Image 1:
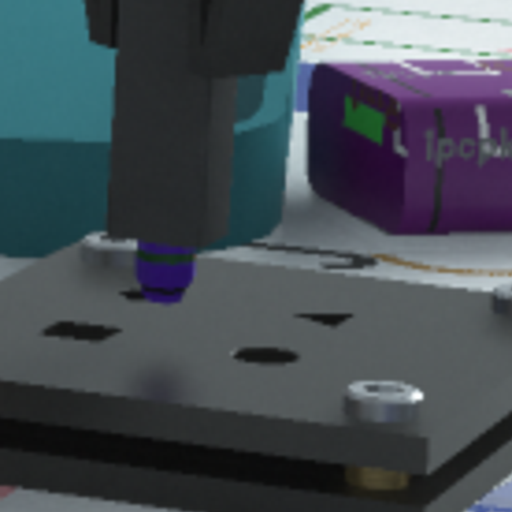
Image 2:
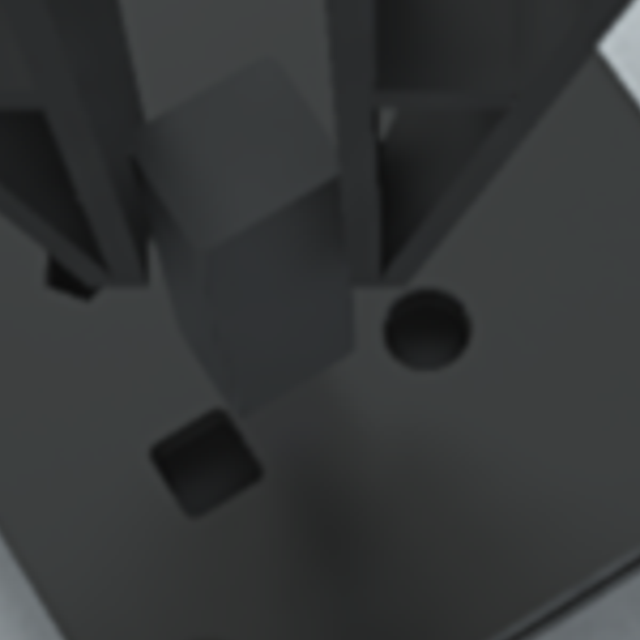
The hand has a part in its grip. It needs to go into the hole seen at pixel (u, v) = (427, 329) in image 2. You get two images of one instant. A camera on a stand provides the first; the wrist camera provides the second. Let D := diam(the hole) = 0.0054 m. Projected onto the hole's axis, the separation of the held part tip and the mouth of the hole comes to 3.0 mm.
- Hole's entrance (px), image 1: (265, 355)
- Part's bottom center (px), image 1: (162, 299)
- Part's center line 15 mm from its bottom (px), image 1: (173, 116)
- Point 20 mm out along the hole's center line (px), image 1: (278, 107)
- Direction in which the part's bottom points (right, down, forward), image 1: [-0.06, 0.99, 0.15]
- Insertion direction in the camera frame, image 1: [-0.05, 0.99, 0.14]
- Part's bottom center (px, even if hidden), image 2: (272, 367)
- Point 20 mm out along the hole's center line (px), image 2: (421, 193)
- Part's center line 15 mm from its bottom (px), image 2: (256, 271)
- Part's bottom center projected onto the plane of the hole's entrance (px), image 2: (276, 384)
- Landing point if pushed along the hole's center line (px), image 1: (161, 335)
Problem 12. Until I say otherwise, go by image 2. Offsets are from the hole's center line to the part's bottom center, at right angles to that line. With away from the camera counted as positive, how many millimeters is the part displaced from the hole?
-2.2 mm
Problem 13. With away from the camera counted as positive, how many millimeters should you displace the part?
2.2 mm
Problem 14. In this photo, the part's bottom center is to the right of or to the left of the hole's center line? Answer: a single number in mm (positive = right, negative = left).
-9.6
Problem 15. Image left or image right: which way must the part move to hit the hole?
Image right
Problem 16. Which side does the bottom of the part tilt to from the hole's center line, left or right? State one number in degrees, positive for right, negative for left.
-1.3
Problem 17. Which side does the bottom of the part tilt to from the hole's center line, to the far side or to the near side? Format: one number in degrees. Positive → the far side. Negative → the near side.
+0.2
